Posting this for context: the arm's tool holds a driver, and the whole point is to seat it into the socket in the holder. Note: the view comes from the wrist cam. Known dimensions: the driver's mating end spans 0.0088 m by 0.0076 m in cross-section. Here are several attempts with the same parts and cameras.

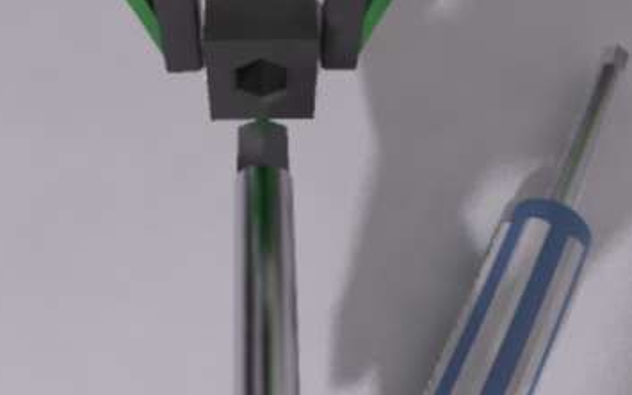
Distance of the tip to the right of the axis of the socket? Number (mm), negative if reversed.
0.0

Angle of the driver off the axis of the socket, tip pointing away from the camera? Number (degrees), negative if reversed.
0.0

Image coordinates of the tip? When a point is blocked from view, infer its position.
(262, 133)

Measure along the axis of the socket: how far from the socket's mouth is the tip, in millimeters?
11.8 mm

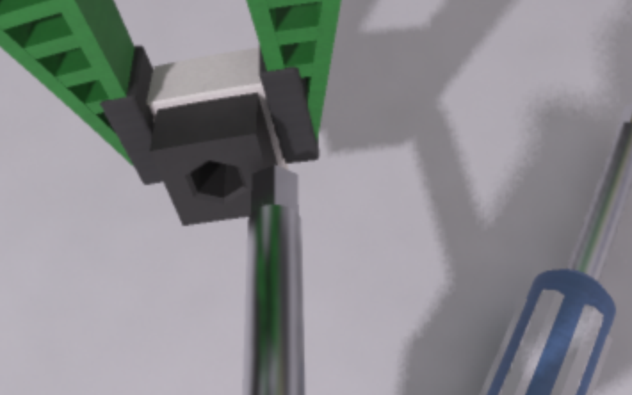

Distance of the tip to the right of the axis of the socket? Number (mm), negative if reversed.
+9.8

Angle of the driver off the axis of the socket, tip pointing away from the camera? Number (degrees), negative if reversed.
-0.2

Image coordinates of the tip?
(274, 180)

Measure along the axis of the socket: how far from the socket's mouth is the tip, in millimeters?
0.8 mm

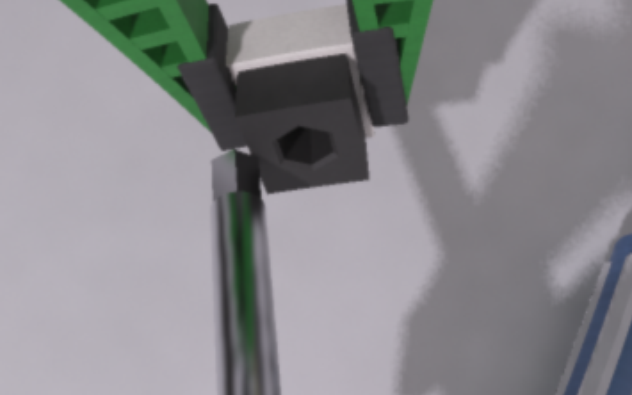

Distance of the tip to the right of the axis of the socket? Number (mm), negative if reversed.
-11.4

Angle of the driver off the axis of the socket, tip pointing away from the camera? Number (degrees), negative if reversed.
+0.8

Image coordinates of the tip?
(235, 165)

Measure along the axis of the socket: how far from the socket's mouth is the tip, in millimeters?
0.4 mm
